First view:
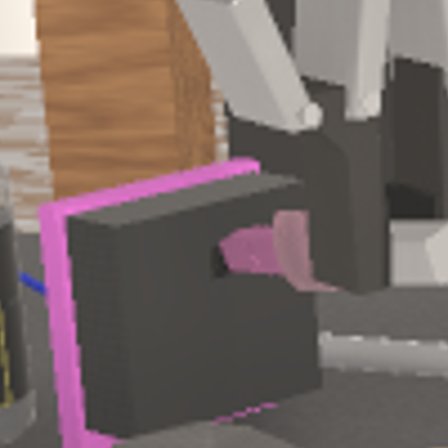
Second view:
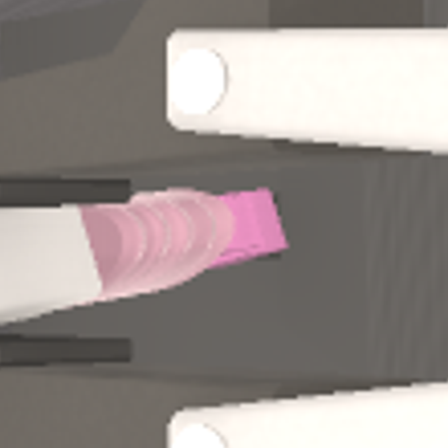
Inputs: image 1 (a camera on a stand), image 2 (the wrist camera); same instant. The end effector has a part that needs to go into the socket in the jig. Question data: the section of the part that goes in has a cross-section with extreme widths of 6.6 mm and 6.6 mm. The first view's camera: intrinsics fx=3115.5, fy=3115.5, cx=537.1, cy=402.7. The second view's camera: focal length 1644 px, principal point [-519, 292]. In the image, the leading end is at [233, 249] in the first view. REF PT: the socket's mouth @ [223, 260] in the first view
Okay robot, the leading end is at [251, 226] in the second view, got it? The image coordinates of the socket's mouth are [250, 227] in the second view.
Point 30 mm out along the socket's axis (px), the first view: [313, 278]
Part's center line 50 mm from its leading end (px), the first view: [394, 252]
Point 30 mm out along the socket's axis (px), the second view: [62, 237]
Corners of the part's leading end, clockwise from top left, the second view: [215, 206], [270, 188], [289, 247], [233, 264]
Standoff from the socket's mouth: 4.1 mm
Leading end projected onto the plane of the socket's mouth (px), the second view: [275, 225]
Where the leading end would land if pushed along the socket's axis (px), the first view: [222, 247]
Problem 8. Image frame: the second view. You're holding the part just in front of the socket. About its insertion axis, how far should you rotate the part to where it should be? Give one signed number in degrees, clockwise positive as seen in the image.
+14°
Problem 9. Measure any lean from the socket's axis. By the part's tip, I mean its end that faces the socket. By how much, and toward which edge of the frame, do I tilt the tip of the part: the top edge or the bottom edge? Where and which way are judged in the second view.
3° toward the bottom edge
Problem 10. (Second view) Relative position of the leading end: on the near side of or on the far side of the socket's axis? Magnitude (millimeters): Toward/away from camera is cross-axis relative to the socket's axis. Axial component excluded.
Near side, 3.0 mm
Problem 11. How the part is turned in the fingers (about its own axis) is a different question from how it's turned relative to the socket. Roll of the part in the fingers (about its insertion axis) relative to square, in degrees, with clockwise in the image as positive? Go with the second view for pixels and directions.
-15°
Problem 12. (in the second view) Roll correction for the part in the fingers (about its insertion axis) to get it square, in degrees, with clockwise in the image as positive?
15°
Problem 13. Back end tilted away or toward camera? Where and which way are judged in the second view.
toward
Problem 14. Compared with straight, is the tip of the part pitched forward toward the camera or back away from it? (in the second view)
The tip is pitched back away from the camera.
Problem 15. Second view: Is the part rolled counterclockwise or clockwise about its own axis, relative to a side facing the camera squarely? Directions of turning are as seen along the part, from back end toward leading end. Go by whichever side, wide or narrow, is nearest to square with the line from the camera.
Counterclockwise
